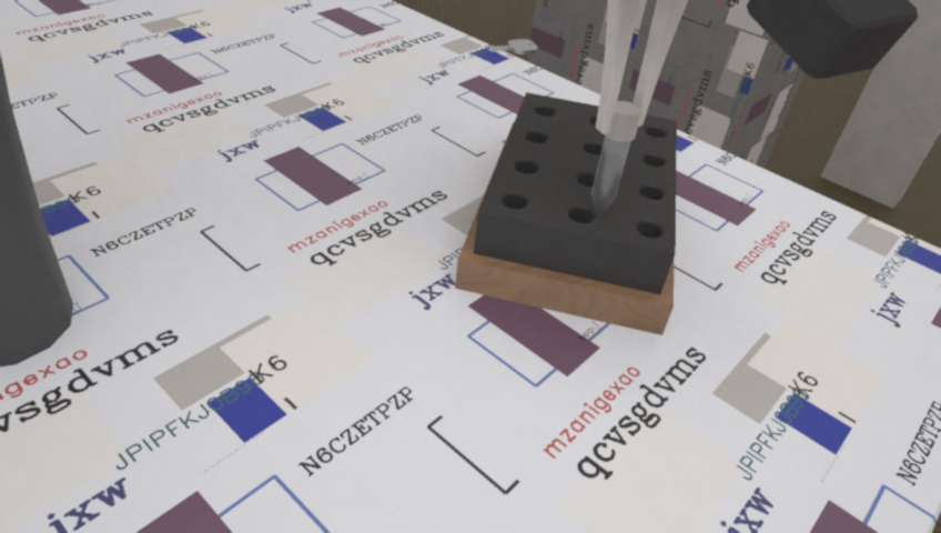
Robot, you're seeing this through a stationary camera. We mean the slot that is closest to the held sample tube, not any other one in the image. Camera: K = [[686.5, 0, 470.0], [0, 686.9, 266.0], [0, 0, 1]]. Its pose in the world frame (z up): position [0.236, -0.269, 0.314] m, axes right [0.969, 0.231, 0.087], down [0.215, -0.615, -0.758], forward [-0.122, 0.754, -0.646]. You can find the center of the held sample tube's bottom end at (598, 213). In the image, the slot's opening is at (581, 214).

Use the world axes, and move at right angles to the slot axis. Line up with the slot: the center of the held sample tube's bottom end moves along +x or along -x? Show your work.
Move right ≈ -9.2 mm, along [1.00, -0.04, 0.00]
Move to the far side ≈ -2.9 mm, along [0.04, 1.00, 0.00]
x: -9.2 × 1.0 + -2.9 × 0.04 = -9.3 mm
Final answer: -x
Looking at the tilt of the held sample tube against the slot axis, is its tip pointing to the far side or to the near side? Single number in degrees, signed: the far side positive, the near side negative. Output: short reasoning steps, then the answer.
If it were straight, the held sample tube would be seen about 56° from end-on
It's seen about 58° from end-on
Its back end leans 58 - 56 = 2° to the far side, so its tip points to the near side
Final answer: -2
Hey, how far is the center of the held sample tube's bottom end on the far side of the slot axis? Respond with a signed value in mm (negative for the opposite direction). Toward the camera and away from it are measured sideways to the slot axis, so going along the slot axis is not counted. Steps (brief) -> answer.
Tip at (598, 213), slot at (581, 214)
Gap along the axis ≈ 1.2 mm
Pushed straight in, it lands at (598, 215)
Its miss has a component of 2.9 px to the far side
Scale that way ≈ 1.01 px/mm
Offset = 2.9 / 1.01 = 2.9 mm
Final answer: 2.9
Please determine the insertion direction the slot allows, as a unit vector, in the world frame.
[0.00, 0.00, -1.00]
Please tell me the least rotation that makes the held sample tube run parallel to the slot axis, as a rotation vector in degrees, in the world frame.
[2, 0, 0]
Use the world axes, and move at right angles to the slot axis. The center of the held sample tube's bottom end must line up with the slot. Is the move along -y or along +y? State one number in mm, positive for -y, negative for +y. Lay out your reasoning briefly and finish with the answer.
Move right ≈ -9.2 mm, along [1.00, -0.04, 0.00]
Move to the far side ≈ -2.9 mm, along [0.04, 1.00, 0.00]
y: -9.2 × -0.04 + -2.9 × 1.0 = -2.5 mm
Final answer: 2.5
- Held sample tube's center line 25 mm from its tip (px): (608, 174)
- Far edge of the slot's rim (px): (583, 207)
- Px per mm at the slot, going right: 1.8
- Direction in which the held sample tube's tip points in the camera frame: [-0.09, 0.78, 0.62]
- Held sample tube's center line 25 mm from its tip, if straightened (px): (608, 175)
